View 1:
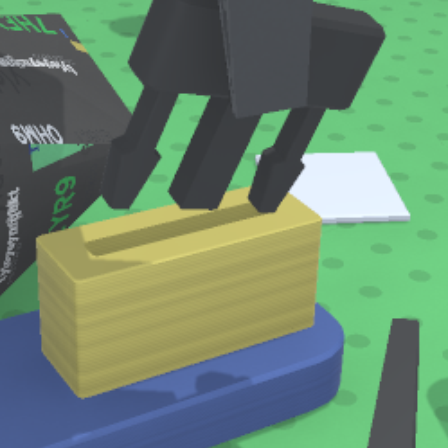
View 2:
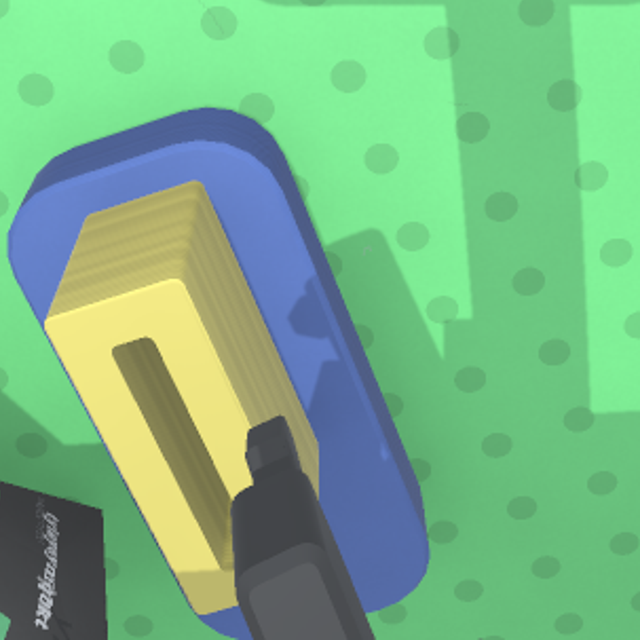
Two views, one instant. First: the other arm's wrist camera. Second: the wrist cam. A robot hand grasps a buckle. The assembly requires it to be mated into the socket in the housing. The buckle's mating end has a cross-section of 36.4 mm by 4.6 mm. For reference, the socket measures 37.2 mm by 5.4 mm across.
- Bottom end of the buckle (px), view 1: (191, 202)
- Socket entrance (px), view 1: (183, 226)
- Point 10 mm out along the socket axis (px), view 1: (184, 176)
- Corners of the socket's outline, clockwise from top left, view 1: (80, 243), (263, 198), (279, 210), (94, 257)
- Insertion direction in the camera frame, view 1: [-0.07, 0.87, 0.48]
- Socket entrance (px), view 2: (188, 460)
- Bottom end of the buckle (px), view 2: (319, 555)
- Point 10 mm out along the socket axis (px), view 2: (179, 525)
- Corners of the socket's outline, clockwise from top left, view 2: (108, 348), (151, 334), (262, 562), (223, 573)
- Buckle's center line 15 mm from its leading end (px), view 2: (336, 634)
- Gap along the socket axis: 0.013 m
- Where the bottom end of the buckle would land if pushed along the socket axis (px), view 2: (318, 467)
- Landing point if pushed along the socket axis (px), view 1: (190, 272)
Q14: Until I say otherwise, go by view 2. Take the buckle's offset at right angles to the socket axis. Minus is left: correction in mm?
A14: -16 mm
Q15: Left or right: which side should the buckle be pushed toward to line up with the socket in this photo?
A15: left
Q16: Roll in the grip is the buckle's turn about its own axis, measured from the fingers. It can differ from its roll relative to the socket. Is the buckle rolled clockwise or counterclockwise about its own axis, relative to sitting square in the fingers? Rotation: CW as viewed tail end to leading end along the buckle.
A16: Counterclockwise
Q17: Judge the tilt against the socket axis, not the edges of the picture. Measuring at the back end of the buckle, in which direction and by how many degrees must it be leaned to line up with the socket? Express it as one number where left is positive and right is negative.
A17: +5°
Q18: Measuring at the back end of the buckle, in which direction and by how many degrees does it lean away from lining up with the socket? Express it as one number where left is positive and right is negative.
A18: -5°
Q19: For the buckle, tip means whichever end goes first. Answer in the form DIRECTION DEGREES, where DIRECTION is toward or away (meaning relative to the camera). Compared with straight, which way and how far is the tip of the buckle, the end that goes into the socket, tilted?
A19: away 20
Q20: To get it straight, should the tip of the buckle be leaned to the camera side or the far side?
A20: Lean it 20° to the camera side.
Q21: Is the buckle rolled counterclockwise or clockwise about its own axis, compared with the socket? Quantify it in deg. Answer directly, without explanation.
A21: Counterclockwise, 1°
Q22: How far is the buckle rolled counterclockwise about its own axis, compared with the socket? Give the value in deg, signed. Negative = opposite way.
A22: +1
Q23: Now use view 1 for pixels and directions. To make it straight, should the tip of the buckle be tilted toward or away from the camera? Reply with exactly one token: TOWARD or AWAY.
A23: TOWARD
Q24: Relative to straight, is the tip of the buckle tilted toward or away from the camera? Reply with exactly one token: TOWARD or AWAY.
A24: AWAY
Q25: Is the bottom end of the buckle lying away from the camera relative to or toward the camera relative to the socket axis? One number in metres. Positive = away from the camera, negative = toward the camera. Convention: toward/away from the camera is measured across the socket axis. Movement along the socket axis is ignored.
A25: -0.016
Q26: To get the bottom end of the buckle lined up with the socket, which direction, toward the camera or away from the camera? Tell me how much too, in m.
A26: Away, 0.016 m
